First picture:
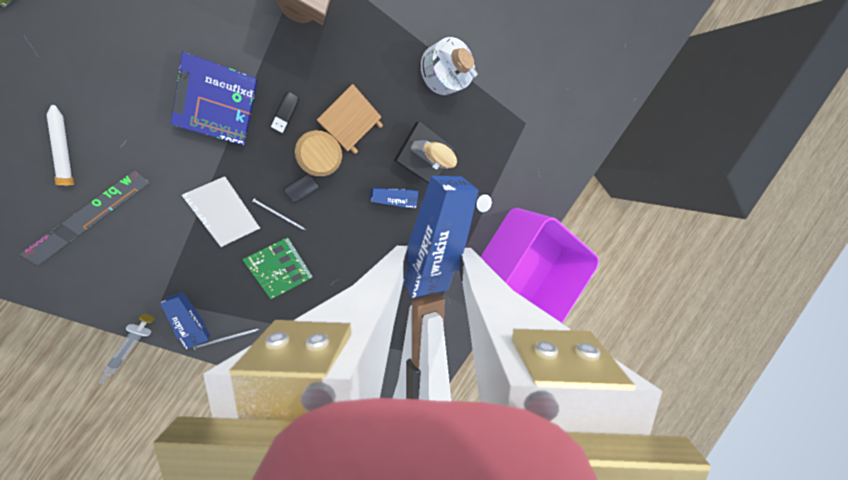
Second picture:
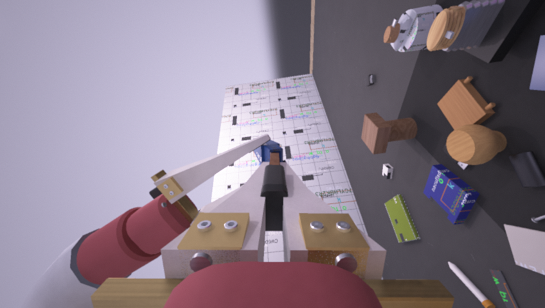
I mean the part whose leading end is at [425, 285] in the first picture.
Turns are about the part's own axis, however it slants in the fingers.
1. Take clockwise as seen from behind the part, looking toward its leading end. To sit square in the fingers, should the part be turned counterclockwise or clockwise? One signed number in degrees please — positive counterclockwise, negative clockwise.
-30

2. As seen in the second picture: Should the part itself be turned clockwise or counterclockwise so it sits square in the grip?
Counterclockwise

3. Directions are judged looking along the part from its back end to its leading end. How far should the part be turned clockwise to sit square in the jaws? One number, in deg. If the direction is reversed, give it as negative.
30

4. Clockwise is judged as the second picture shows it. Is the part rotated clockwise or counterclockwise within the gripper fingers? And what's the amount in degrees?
Clockwise, 30°
